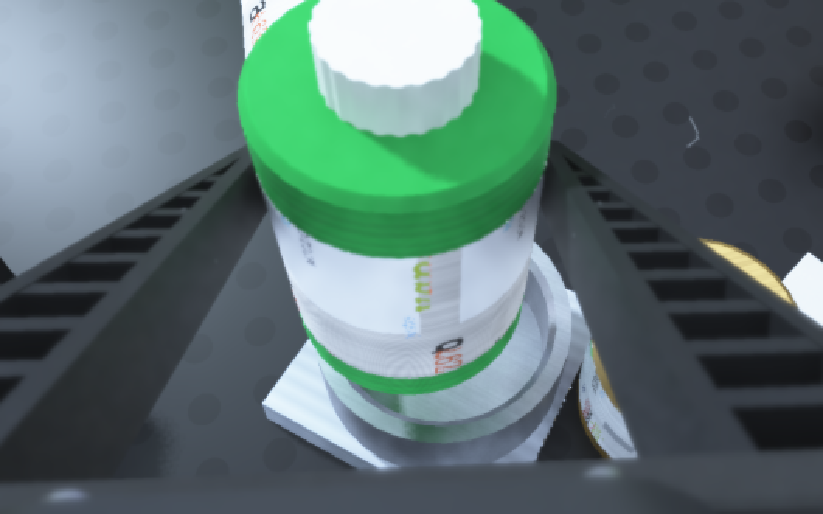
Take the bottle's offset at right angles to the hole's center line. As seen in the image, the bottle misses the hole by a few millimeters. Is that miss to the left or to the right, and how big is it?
To the left, 8.0 mm
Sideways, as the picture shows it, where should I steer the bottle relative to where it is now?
Further right
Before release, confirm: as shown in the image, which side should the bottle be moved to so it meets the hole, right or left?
Right
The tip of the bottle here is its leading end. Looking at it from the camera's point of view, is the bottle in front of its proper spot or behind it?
front
